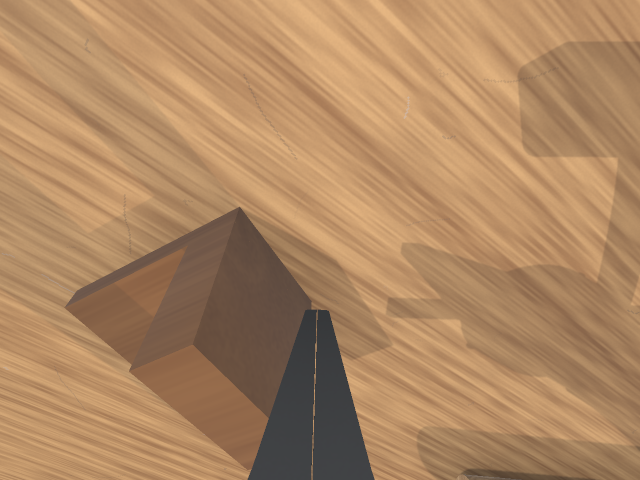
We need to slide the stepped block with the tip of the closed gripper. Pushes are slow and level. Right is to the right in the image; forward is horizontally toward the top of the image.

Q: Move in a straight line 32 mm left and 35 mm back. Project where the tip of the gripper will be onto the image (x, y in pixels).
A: (215, 394)

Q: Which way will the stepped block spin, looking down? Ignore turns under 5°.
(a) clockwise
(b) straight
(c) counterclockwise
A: b
